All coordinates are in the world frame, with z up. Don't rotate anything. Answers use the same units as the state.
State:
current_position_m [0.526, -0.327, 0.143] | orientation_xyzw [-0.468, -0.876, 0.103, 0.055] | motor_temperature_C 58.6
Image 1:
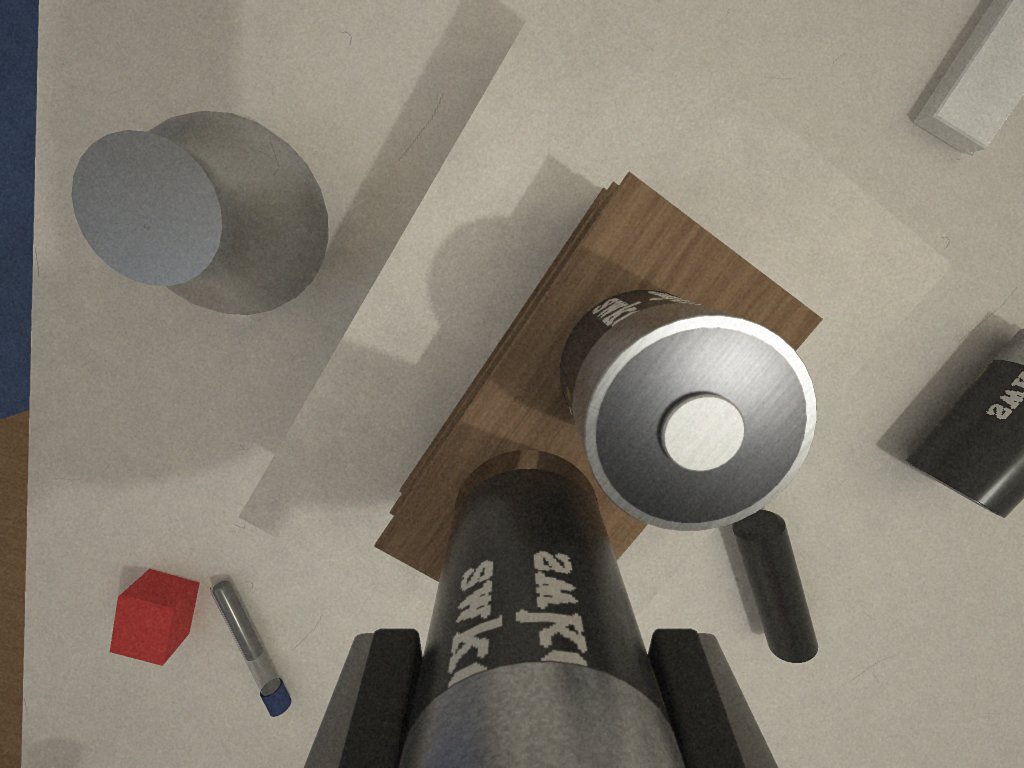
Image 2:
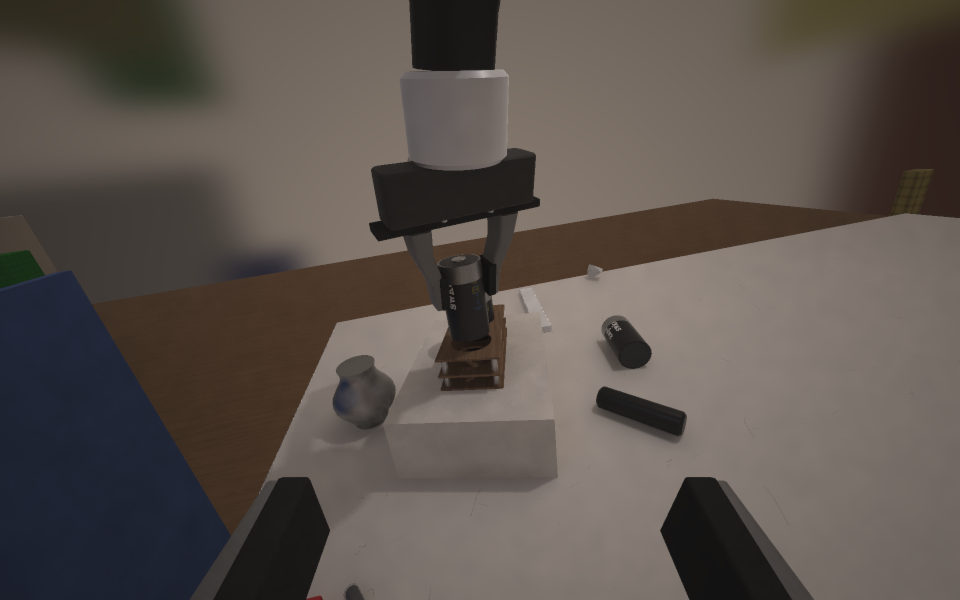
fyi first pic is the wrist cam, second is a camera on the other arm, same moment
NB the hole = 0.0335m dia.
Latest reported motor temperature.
58.6 C
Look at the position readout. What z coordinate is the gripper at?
0.143 m
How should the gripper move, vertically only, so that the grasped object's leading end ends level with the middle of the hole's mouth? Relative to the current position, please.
[0.000, 0.000, -0.008]
